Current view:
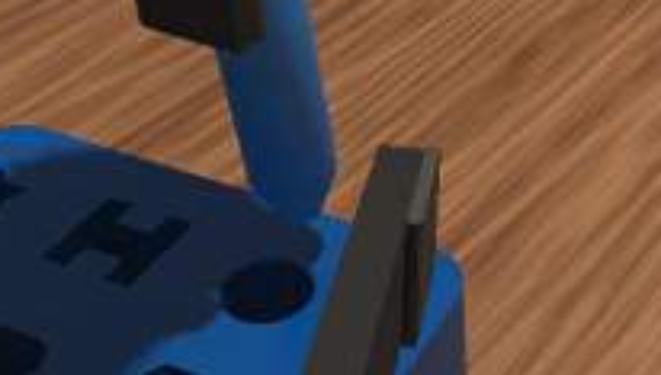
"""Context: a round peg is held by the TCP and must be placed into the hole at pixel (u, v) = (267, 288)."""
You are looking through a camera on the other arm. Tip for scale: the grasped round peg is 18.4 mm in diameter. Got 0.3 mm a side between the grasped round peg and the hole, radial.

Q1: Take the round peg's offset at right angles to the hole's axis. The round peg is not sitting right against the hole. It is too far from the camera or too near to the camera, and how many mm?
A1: Too far from the camera, by 12.1 mm.
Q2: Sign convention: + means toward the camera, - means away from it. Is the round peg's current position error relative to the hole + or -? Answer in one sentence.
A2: The error is -.
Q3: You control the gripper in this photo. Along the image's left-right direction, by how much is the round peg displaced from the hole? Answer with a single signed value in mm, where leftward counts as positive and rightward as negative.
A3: -9.6 mm
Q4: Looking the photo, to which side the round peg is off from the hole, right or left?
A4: Right
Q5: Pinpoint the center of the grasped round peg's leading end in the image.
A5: (301, 209)
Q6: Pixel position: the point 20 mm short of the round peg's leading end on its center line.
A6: (285, 135)
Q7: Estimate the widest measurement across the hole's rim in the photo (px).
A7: 95
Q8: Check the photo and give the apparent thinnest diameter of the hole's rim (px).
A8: 62
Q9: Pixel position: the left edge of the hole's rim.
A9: (219, 297)
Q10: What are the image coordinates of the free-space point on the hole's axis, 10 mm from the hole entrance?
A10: (260, 253)
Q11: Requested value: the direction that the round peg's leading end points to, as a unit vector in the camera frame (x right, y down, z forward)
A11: [-0.01, 0.74, 0.67]
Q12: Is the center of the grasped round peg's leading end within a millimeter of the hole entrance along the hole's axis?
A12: No
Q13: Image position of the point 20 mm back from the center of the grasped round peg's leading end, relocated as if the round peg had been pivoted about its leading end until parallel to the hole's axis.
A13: (289, 133)
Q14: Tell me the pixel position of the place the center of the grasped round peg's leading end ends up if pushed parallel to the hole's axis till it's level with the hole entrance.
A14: (306, 243)
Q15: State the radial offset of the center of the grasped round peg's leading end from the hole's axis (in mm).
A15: 15.5
